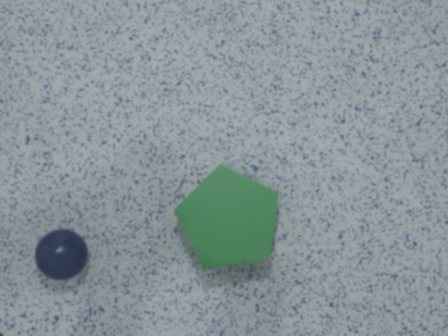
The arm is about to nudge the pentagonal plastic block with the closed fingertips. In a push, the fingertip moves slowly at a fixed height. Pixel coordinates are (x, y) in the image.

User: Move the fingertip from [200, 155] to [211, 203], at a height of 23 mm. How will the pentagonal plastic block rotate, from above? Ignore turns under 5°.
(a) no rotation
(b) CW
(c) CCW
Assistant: c
